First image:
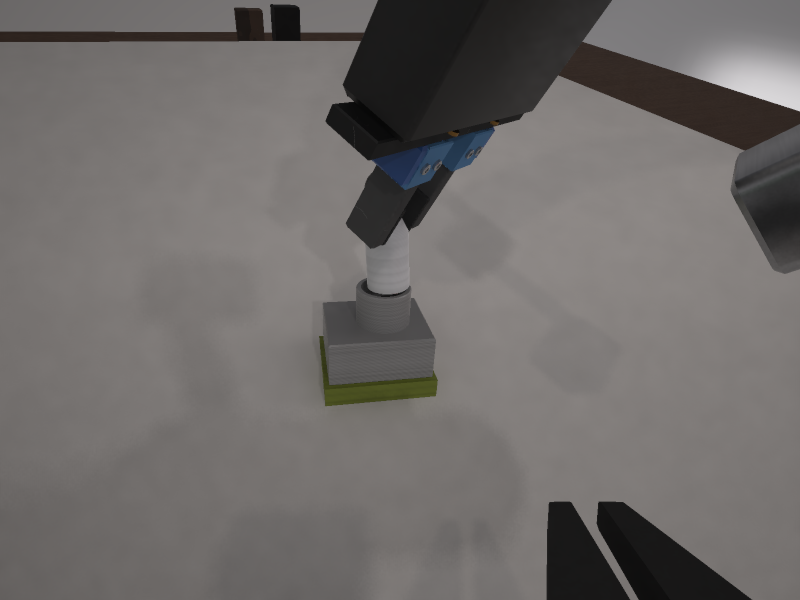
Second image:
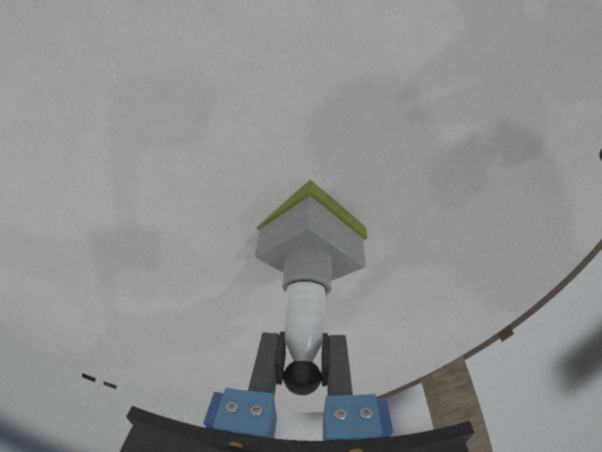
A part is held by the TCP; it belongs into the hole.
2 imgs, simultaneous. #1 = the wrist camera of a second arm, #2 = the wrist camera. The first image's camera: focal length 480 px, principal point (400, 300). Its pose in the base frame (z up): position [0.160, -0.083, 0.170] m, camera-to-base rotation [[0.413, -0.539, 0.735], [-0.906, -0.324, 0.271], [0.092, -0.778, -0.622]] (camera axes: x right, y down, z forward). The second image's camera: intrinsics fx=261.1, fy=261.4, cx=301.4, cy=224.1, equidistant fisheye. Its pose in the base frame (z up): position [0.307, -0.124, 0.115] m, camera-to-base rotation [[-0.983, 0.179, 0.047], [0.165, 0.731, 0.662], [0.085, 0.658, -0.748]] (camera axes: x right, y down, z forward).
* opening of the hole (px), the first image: (383, 286)
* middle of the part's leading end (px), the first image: (388, 286)
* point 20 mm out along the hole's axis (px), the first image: (385, 244)
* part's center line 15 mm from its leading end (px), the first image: (387, 254)
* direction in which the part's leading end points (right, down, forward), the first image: [0.02, 0.90, 0.43]
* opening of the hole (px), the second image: (306, 289)
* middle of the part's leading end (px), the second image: (305, 288)
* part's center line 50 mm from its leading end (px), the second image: (301, 393)
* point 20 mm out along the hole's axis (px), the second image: (304, 327)
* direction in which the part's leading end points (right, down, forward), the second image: [0.04, -0.81, 0.59]
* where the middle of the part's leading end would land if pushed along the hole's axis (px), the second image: (306, 287)
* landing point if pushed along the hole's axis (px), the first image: (388, 287)
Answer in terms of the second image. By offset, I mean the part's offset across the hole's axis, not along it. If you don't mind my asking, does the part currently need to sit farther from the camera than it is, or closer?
farther
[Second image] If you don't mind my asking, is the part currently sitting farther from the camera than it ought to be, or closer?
closer
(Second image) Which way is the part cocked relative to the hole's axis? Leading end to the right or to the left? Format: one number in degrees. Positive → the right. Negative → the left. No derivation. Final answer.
-1
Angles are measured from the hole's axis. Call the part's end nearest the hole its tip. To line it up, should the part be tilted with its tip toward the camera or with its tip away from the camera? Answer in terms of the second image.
Tilt it 4° with its tip away from the camera.
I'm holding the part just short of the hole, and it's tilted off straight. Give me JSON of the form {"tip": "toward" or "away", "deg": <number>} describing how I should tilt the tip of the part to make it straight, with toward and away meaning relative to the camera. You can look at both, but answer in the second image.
{"tip": "away", "deg": 4}
